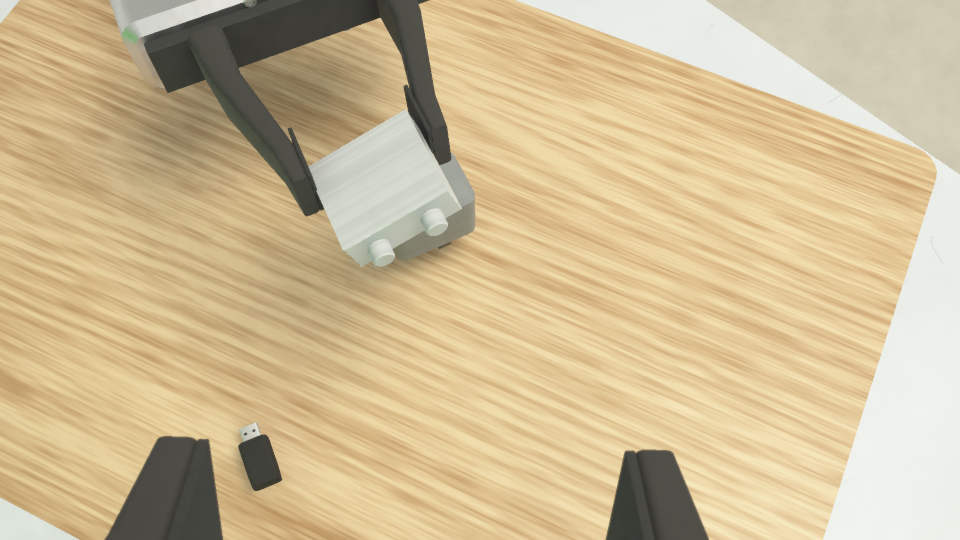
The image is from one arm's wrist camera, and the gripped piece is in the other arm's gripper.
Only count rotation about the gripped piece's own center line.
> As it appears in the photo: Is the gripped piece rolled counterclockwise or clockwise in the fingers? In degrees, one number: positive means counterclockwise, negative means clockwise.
16
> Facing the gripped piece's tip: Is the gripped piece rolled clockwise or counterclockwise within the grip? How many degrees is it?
counterclockwise, 16 deg
